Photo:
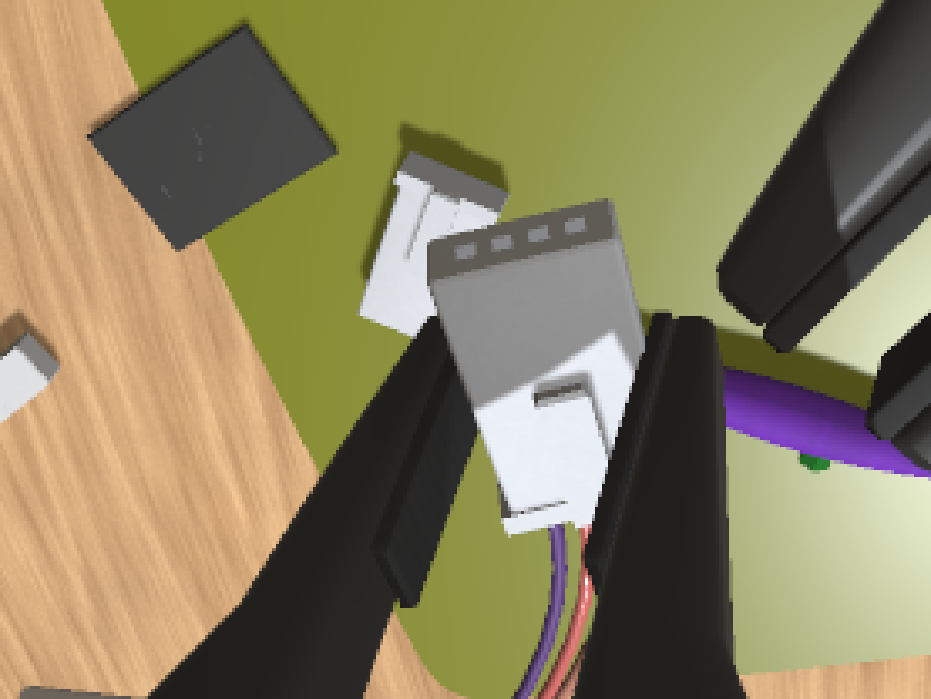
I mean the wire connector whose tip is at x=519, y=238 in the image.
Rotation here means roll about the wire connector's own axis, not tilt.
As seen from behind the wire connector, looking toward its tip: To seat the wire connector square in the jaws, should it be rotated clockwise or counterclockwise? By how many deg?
20° counterclockwise

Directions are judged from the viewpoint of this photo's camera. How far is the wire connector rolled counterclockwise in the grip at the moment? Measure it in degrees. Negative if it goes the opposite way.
20

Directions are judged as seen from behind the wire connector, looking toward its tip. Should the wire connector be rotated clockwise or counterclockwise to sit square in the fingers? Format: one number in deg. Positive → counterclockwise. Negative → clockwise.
20

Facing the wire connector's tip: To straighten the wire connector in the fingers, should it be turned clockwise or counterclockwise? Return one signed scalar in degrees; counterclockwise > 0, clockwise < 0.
-20
